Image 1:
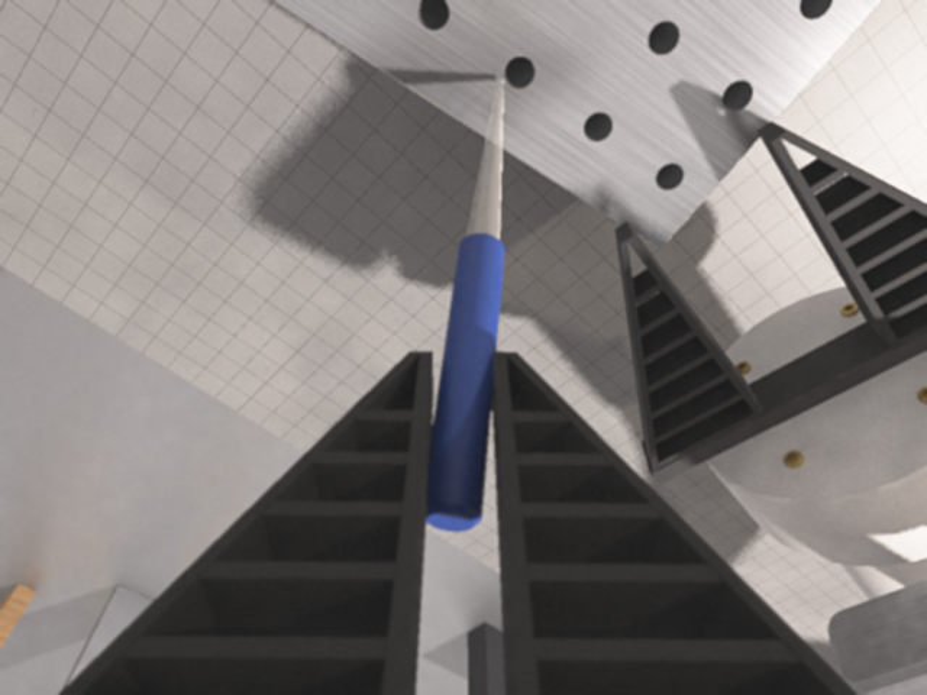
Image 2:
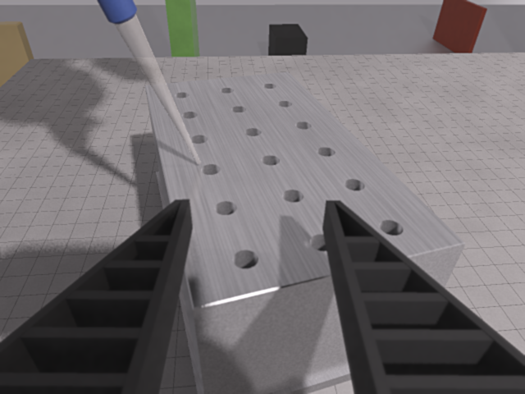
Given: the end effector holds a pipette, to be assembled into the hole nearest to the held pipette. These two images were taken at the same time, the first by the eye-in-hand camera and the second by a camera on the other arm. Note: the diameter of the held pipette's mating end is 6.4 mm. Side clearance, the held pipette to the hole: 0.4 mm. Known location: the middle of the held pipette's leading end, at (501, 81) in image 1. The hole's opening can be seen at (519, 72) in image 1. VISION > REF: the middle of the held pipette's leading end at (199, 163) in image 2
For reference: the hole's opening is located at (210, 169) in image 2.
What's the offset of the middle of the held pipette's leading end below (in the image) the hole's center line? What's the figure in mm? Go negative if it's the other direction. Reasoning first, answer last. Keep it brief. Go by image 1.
Tip at (501, 81), hole at (519, 72)
Gap along the axis ≈ 1.6 mm
Pushed straight in, it lands at (500, 79)
Its miss has a component of 6.8 px toward the bottom of the picture
Scale that way ≈ 4.55 px/mm
Offset = 6.8 / 4.55 = 1.5 mm
Answer: 1.5
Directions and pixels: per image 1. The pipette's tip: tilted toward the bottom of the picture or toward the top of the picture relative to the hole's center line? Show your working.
Tip at (501, 81)
50 mm back along its center line: (484, 227)
If it were straight, that would be at (514, 148)
The difference has a component of 84.6 px toward the bottom of the picture
At about 5.43 px/mm, that's 84.6 / 5.43 = 15.6 mm
Its tail end leans asin(15.6 / 50) = 18° that way, so its tip points toward the top of the picture
Answer: up
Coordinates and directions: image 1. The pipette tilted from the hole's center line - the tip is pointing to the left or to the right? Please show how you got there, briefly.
Tip at (501, 81)
50 mm back along its center line: (484, 227)
If it were straight, that would be at (514, 148)
The difference has a component of 26.7 px to the left
At about 5.65 px/mm, that's 26.7 / 5.65 = 4.7 mm
Its tail end leans asin(4.7 / 50) = 5° that way, so its tip points to the right
Answer: right
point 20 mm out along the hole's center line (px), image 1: (526, 93)
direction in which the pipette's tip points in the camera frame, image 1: [0.10, -0.80, 0.60]
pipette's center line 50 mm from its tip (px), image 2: (133, 35)
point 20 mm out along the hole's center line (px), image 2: (207, 120)
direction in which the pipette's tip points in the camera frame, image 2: [0.26, 0.64, 0.72]
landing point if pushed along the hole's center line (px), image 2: (199, 166)
